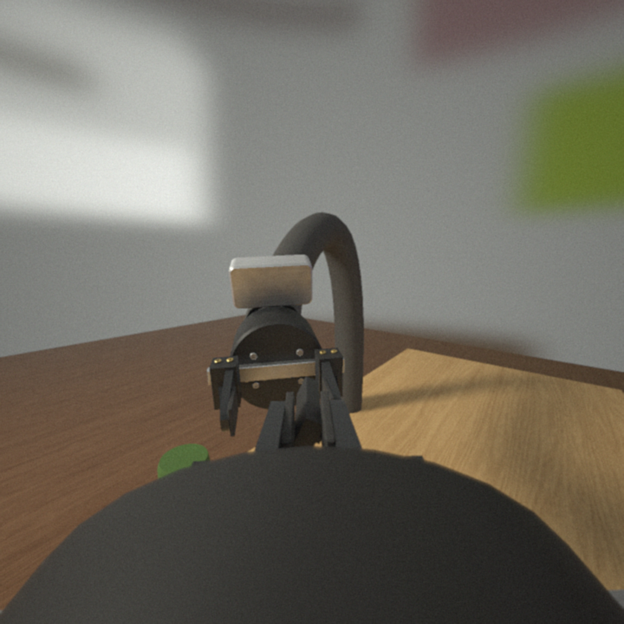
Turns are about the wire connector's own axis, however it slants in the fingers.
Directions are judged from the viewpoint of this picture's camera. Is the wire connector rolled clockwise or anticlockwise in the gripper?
clockwise

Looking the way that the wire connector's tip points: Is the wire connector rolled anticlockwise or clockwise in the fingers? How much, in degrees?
26° clockwise

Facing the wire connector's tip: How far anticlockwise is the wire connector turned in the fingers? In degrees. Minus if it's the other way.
26

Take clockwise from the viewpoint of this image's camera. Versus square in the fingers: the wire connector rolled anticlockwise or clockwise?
clockwise
